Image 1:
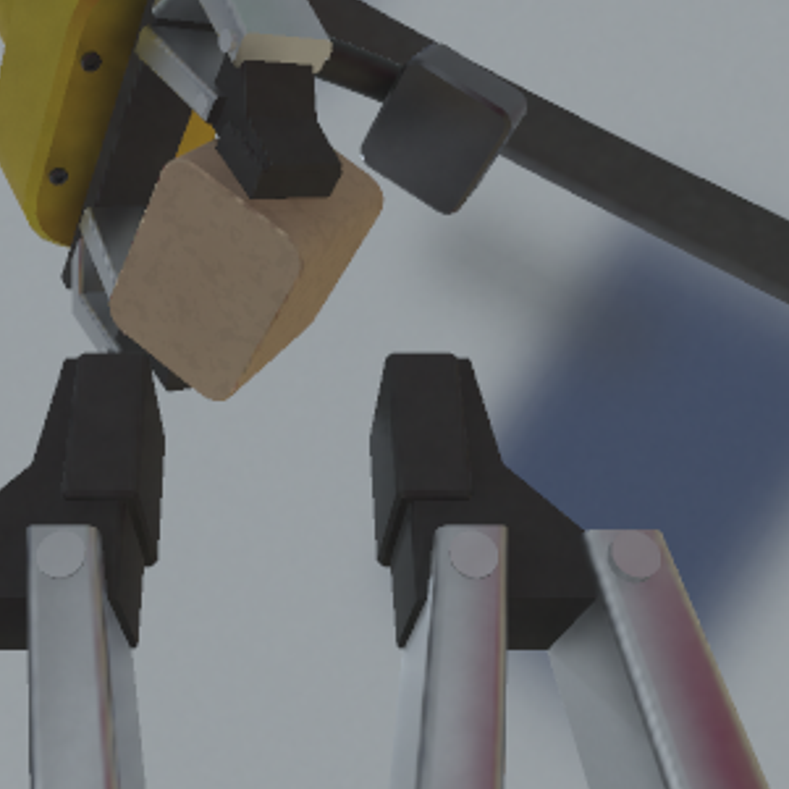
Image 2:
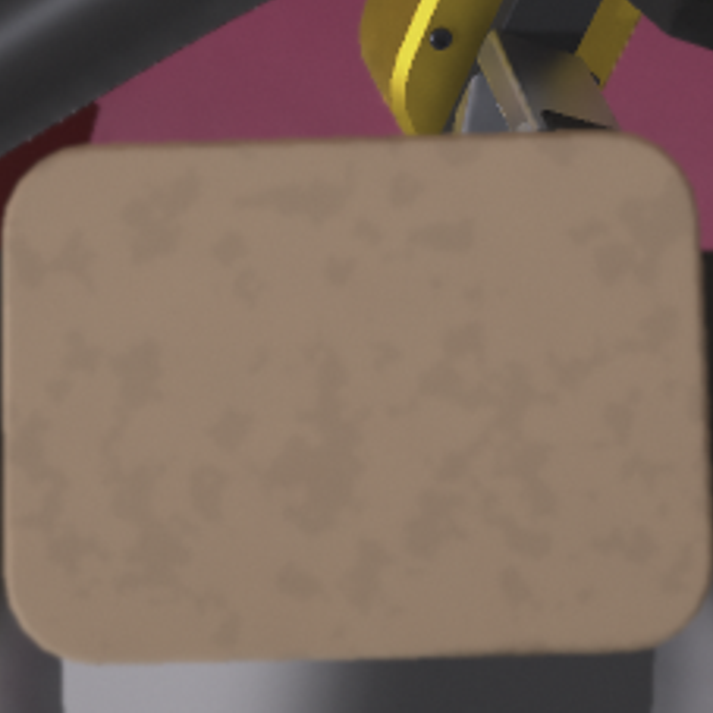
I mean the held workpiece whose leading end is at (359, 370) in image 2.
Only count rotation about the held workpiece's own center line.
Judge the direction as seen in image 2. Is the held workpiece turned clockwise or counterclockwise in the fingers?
counterclockwise

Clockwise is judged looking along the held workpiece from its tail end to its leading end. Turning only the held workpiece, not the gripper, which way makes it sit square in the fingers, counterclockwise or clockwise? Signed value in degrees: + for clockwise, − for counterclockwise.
+2

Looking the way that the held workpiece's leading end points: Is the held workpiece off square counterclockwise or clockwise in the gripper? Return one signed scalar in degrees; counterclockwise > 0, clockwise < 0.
+2

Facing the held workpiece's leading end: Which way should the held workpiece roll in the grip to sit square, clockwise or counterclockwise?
counterclockwise
